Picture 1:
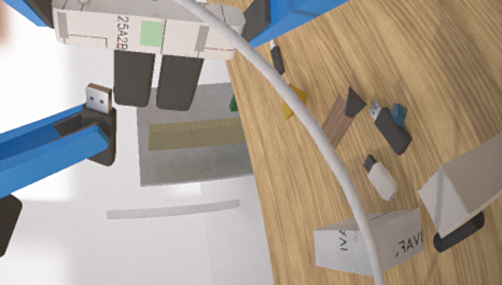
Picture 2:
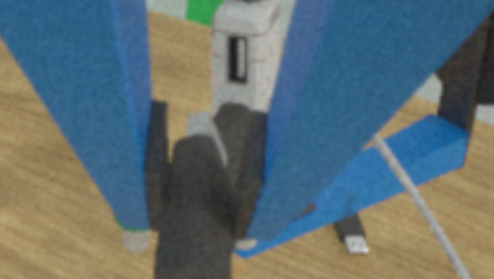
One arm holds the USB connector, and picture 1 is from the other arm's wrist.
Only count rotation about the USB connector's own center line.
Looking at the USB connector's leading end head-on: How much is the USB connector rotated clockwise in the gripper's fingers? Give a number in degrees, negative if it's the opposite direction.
24
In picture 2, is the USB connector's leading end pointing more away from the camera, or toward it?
Away
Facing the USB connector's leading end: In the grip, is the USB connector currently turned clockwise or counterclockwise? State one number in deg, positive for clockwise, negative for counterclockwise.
24
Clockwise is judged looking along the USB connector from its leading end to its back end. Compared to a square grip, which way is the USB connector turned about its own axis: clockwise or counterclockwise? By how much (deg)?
Clockwise, 24°
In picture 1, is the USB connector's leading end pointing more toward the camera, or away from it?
Toward
